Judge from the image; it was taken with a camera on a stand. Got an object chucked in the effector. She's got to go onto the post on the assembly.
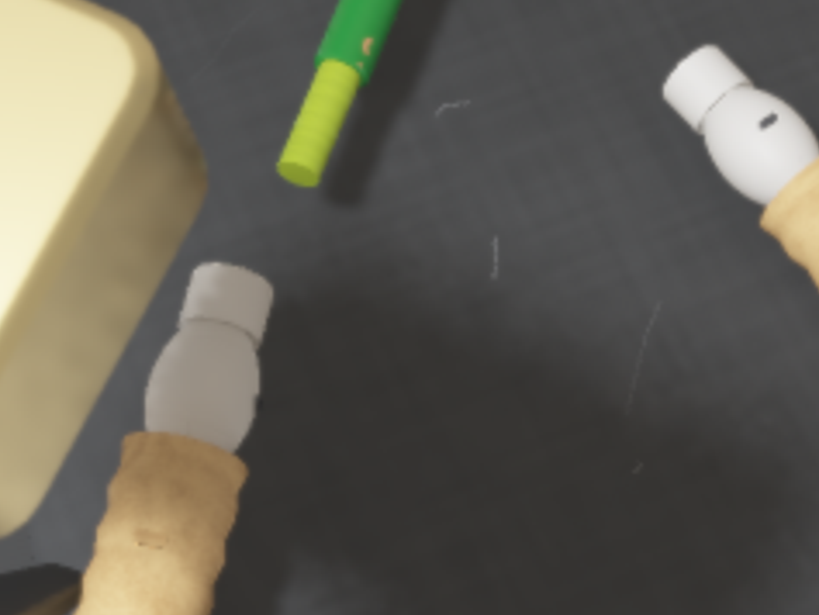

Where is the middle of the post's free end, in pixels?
[298, 174]

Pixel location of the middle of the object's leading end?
[233, 282]

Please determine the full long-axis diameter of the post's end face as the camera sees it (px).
44

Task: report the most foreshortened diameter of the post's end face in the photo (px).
20

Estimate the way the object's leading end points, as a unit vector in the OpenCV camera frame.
[0.20, -0.88, 0.42]

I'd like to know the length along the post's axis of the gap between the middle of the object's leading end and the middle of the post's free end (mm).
27.0

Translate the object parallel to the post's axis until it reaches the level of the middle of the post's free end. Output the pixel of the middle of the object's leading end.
[291, 145]

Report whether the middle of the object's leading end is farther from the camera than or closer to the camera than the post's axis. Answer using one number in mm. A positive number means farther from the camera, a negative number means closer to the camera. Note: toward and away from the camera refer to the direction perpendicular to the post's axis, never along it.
-9.0

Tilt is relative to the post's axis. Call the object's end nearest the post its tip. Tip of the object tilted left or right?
Left

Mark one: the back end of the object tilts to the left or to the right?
right

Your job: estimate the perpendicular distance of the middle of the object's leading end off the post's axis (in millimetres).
9.5
